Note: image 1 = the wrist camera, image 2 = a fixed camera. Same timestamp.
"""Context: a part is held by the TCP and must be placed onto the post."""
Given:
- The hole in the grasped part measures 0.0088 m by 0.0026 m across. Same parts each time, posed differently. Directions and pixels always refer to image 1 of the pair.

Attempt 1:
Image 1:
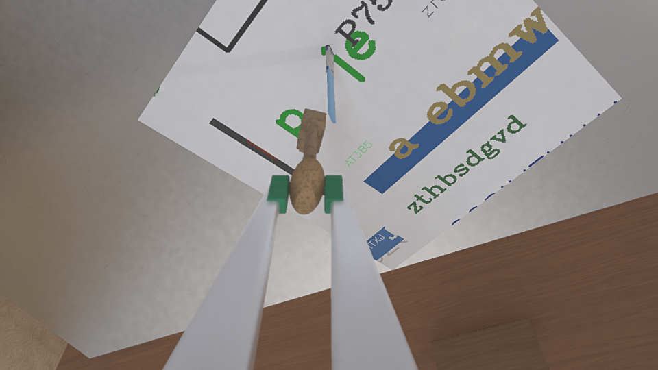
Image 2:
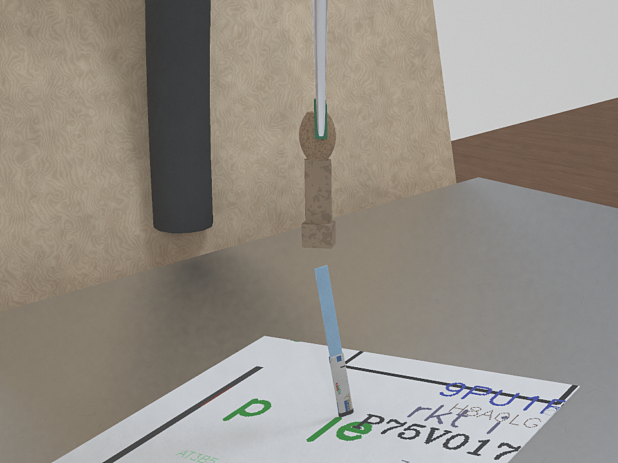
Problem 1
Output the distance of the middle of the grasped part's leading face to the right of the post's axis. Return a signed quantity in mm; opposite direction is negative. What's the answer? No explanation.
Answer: -11.2
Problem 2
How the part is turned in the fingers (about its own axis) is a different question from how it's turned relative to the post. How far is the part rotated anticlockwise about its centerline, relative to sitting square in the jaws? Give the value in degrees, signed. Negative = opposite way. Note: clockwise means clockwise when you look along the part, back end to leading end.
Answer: -14
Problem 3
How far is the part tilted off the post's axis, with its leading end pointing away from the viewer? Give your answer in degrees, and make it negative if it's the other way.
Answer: 9
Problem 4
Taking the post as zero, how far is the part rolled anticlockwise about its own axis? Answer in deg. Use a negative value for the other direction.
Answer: -37
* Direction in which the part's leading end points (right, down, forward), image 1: [0.00, -0.49, 0.87]

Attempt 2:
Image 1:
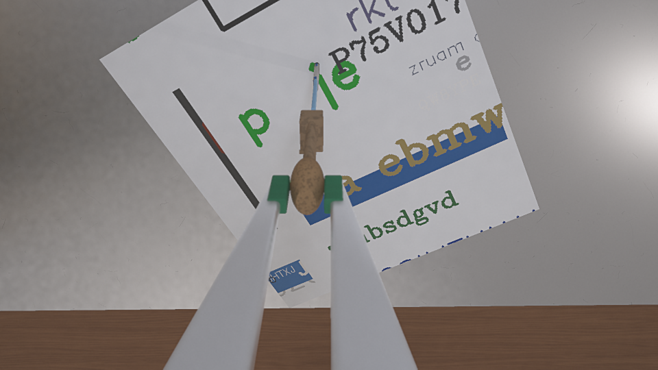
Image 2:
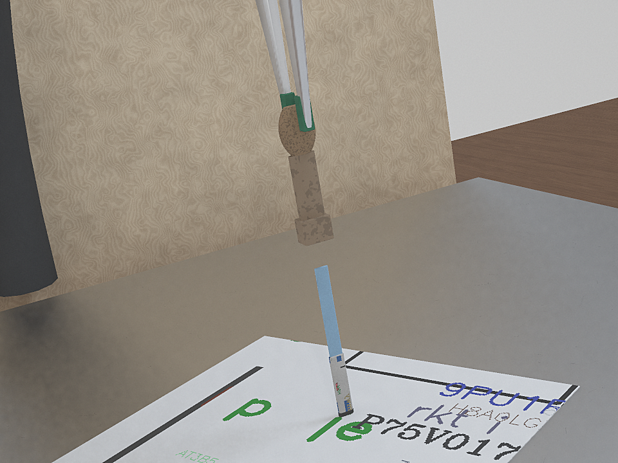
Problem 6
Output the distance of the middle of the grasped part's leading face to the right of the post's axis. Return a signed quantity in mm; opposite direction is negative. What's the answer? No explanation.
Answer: 0.0
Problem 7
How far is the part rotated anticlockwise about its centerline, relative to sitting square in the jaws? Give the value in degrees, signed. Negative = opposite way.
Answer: 0
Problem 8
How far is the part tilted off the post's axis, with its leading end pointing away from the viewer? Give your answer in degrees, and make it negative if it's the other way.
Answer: 0
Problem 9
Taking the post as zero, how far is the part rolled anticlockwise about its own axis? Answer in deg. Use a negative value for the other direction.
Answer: 0
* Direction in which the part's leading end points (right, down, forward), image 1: [0.00, -0.49, 0.87]

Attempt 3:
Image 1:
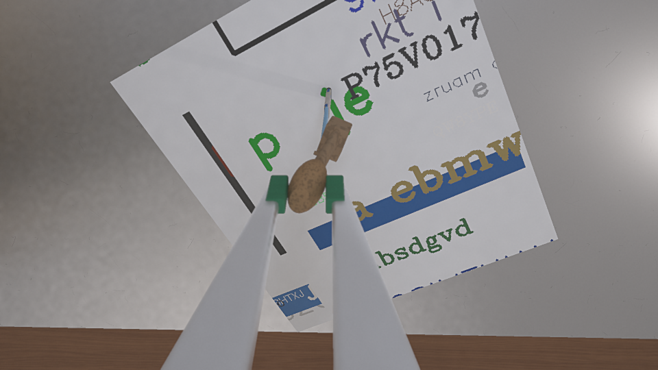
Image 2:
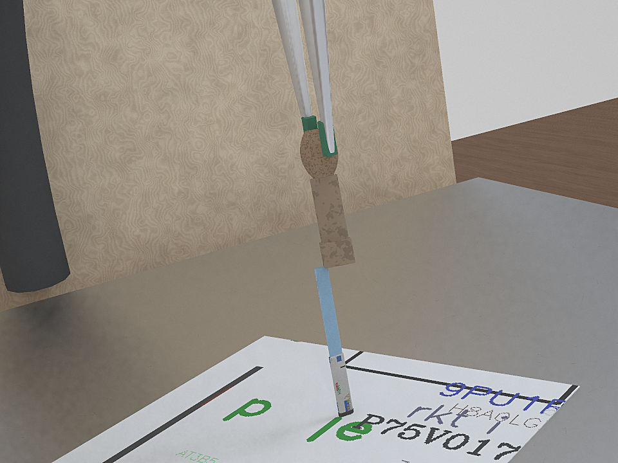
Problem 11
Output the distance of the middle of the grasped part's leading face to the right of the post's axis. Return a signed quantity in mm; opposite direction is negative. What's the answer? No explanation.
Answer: 7.4
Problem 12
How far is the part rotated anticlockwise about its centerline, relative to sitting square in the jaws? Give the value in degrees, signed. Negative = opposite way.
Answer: -20
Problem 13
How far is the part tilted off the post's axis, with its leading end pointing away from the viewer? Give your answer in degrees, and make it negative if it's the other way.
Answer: 2
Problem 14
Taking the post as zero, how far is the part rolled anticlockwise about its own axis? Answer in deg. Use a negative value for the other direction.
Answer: -19
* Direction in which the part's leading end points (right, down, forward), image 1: [0.20, -0.42, 0.88]

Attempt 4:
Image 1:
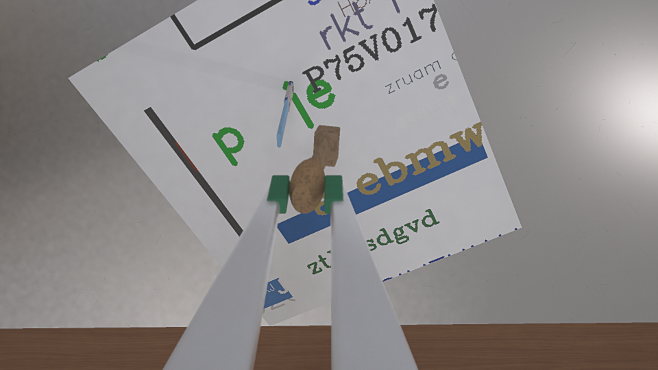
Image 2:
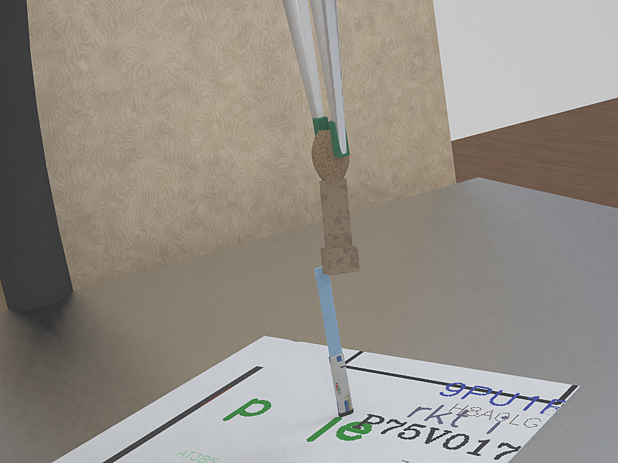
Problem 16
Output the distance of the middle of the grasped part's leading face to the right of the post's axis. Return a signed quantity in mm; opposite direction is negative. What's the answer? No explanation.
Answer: 27.8
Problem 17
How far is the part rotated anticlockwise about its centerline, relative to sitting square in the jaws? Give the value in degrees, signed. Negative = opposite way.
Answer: -3
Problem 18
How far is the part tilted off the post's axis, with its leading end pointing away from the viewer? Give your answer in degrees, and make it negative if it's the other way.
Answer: 7
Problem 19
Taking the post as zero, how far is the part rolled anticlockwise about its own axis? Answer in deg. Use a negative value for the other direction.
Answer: -3
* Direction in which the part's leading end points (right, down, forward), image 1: [0.13, -0.37, 0.92]

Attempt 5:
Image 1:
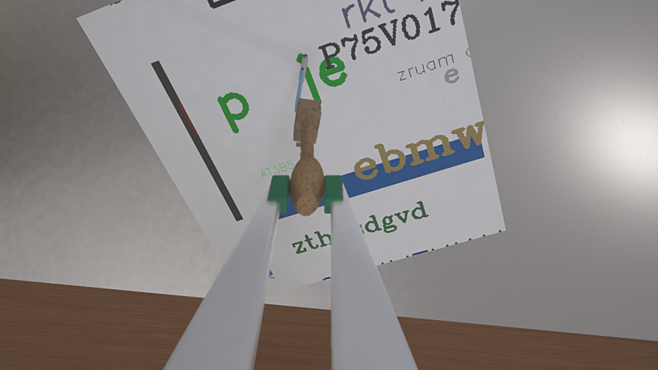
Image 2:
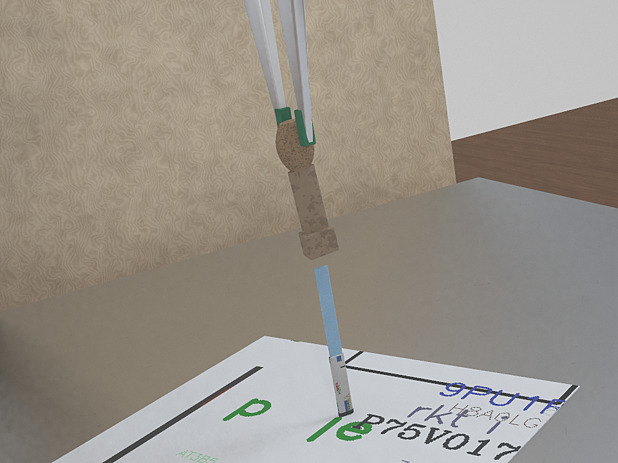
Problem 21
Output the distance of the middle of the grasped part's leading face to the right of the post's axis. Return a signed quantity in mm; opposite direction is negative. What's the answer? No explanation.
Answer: 6.2
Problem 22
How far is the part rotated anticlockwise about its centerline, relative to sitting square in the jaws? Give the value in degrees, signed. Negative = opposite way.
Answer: -10
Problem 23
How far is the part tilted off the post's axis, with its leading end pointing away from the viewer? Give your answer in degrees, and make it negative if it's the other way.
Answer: -5
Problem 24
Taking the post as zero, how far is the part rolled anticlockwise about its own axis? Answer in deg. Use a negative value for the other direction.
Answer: -2
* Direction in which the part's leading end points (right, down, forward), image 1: [-0.04, -0.57, 0.82]

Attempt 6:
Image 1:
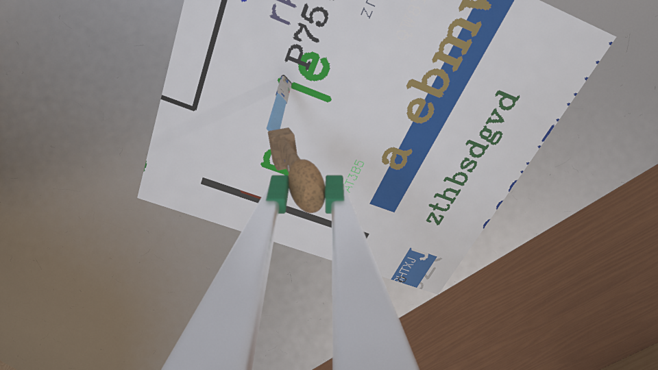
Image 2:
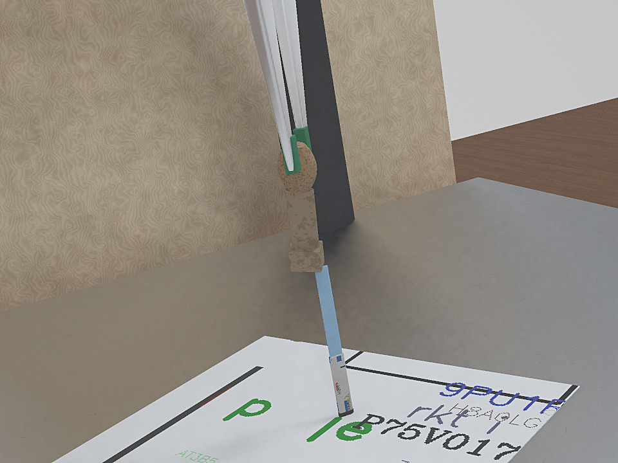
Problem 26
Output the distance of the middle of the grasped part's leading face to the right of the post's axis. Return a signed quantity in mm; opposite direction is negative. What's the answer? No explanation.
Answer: 6.3
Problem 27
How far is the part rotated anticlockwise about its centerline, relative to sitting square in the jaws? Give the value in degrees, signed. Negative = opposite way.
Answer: 7
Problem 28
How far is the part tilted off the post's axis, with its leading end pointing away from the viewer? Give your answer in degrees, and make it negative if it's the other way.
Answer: 13
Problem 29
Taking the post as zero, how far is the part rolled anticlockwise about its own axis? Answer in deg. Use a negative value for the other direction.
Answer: -35
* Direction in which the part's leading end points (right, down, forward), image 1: [-0.26, -0.34, 0.91]
